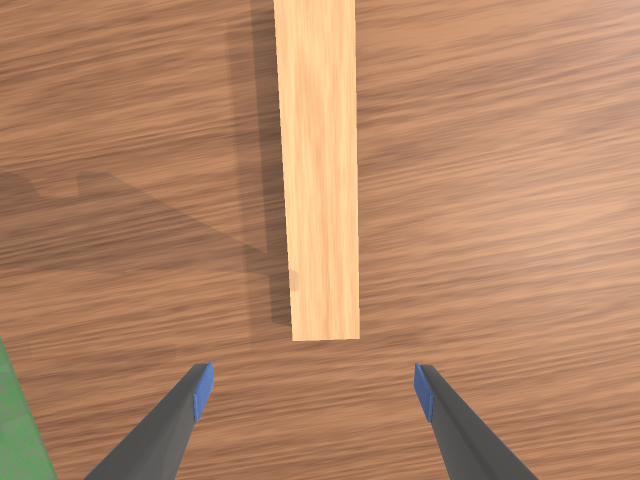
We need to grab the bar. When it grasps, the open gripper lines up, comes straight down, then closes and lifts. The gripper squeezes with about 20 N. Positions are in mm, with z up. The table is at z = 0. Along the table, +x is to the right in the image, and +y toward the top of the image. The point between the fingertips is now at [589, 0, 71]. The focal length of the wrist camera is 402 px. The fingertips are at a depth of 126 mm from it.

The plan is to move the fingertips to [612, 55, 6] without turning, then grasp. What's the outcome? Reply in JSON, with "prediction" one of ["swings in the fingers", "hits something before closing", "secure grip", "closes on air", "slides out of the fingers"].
{"prediction": "hits something before closing"}

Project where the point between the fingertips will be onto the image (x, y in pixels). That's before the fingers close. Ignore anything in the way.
[368, 180]

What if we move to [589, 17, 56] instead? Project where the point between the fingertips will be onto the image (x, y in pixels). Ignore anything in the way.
[314, 305]

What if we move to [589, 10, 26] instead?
[314, 293]

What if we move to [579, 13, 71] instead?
[281, 334]

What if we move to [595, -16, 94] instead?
[337, 474]
